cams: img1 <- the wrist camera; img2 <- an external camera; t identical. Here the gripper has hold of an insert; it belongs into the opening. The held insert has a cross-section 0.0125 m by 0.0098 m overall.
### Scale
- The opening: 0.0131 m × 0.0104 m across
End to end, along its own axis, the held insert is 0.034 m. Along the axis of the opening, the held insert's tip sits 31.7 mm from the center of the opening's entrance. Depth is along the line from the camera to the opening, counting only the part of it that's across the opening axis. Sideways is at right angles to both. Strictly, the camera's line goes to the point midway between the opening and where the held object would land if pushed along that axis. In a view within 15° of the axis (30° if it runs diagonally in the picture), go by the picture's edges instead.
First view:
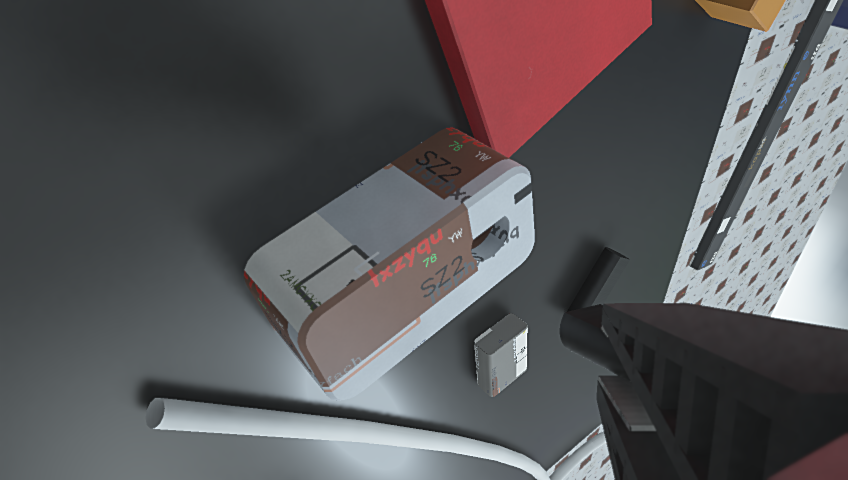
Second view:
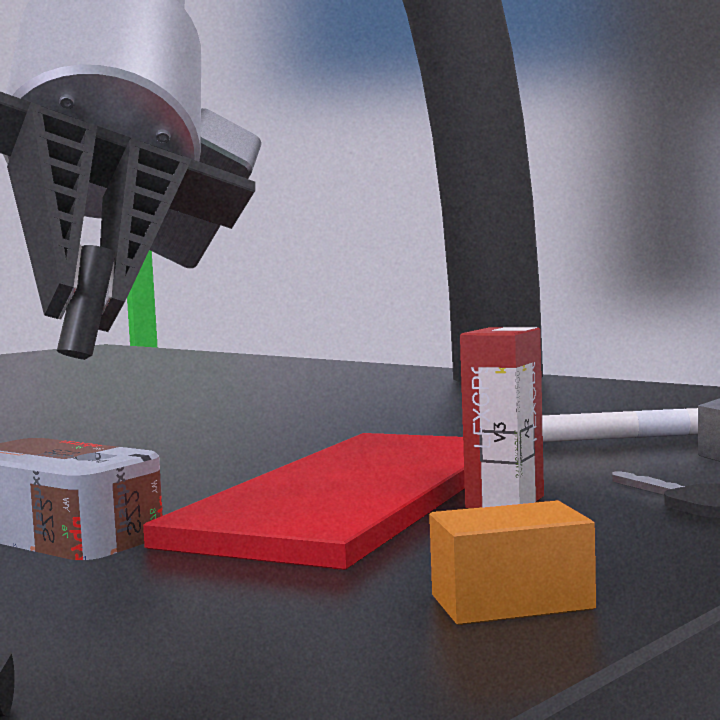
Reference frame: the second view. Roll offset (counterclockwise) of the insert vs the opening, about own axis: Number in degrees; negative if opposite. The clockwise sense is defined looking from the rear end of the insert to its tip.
-26
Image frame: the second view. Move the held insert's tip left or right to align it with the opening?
Right
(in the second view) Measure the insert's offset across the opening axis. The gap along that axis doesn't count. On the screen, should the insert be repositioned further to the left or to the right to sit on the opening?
It should be repositioned further to the right.
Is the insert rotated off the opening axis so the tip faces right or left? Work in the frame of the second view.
Left
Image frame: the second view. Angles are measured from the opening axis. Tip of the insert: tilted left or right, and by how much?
Left by 16°
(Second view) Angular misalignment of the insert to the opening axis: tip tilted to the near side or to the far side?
Near side
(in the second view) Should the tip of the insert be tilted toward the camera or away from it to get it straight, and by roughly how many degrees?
Away from the camera, 15°
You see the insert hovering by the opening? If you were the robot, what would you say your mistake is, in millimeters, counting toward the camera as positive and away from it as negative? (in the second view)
-1.7 mm
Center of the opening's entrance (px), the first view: (490, 238)
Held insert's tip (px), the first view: (581, 323)
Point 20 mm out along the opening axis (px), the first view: (551, 280)
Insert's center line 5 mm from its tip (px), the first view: (598, 331)
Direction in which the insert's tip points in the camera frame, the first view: [-0.49, -0.21, 0.85]
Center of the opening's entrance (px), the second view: (96, 456)
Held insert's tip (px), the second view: (77, 354)
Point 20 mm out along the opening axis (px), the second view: (91, 392)
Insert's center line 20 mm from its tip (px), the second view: (91, 293)
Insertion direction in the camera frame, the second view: [0.04, 0.99, 0.10]
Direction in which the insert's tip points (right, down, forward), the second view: [-0.16, 0.96, -0.22]
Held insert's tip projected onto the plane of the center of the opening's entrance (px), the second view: (84, 456)
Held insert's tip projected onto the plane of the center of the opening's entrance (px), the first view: (481, 250)
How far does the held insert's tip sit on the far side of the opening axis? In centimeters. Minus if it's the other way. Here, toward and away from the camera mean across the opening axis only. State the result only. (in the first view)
-0.02
